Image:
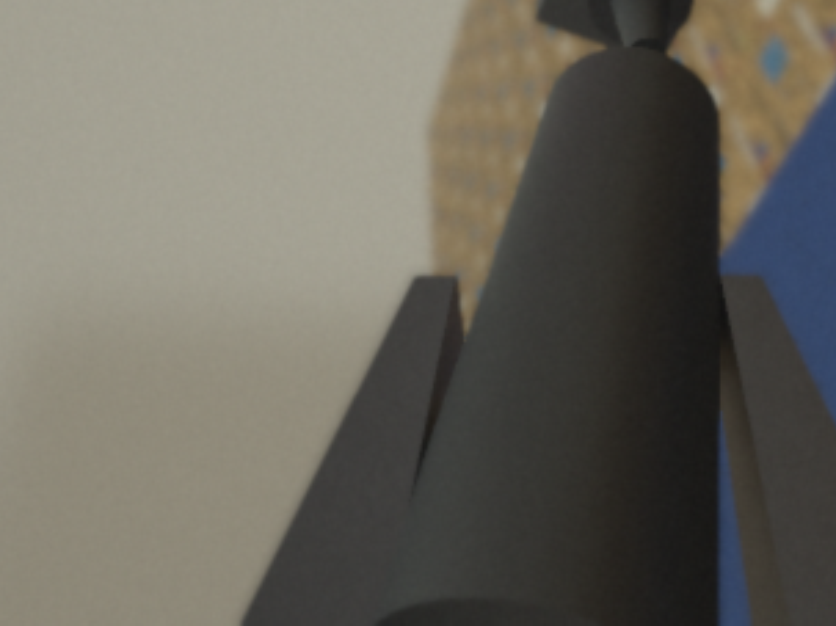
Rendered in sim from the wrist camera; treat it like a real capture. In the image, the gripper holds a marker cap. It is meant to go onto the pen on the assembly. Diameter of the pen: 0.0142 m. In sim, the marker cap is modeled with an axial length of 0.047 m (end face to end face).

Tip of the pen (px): x=647, y=54
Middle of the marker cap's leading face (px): x=632, y=120
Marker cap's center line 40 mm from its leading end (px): x=561, y=541
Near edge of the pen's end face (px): x=646, y=38
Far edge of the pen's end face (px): x=648, y=70
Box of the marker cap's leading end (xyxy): [546, 45, 720, 188]
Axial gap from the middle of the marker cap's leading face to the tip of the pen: 7 mm
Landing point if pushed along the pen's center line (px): x=629, y=82
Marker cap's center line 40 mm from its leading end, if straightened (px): x=666, y=564
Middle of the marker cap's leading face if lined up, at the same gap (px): x=651, y=91

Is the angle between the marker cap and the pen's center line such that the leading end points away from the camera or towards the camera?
Away

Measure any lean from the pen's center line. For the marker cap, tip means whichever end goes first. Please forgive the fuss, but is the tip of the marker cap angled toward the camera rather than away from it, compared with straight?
No

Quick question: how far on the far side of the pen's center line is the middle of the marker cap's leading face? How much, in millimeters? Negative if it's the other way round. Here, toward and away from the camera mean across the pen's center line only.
+3

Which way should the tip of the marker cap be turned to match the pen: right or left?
Left
